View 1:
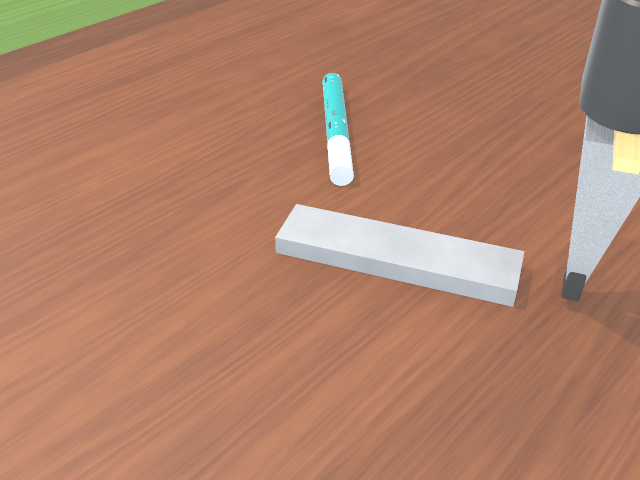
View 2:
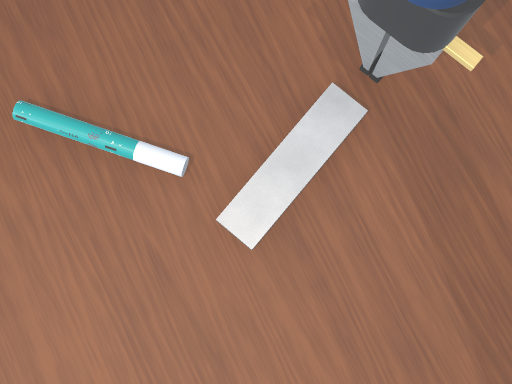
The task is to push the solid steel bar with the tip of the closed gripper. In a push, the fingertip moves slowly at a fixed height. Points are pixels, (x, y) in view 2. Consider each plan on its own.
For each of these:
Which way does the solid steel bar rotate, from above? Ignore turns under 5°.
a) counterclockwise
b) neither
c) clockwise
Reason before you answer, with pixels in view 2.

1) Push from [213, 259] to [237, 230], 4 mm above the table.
Center of mass: [292, 165]
The line of the push goes through the center of mass.
That leaves almost no lever to turn it.
Answer: b

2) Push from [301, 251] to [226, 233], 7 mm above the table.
Center of mass: [292, 165]
Looking along the push, its line passes 63 mm left of the center of mass.
Pushing on the left turns it clockwise.
Answer: c

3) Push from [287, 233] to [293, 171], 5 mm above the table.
Center of mass: [292, 165]
Looking along the push, its line passes 1 mm right of the center of mass.
The fingertip meets that side 56° from head-on, so it slides along it, and the force ends up left of the center of mass.
That turns it clockwise.
Answer: c

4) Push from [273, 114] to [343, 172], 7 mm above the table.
Center of mass: [292, 165]
Looking along the push, its line passes 22 mm left of the center of mass.
Pushing on the left turns it clockwise.
Answer: c

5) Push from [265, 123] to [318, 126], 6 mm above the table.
Center of mass: [292, 165]
Looking along the push, its line passes 33 mm left of the center of mass.
Pushing on the left turns it clockwise.
Answer: c
